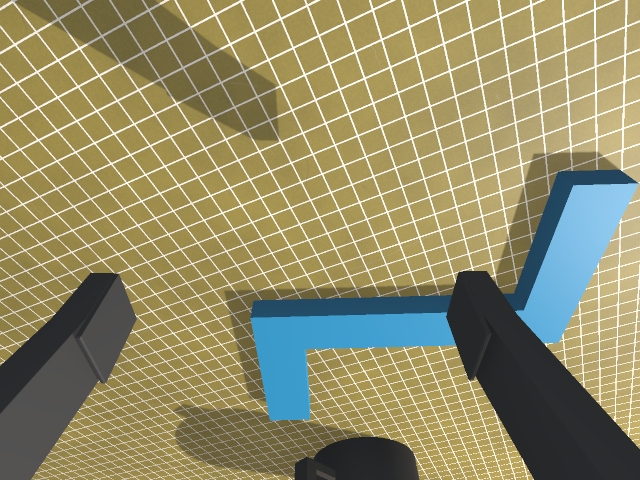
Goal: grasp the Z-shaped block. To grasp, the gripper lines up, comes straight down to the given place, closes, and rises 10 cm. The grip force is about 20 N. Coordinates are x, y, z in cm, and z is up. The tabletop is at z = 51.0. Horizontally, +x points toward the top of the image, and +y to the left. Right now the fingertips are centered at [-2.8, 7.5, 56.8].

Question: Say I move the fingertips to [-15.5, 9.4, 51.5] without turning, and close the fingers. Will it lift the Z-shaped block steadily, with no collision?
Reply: Yes

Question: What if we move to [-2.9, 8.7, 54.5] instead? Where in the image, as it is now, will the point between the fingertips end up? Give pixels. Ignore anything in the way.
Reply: [261, 255]

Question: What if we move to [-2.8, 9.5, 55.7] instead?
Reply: [234, 273]

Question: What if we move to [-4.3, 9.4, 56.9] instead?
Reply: [238, 330]

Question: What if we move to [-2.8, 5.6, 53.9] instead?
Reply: [346, 241]
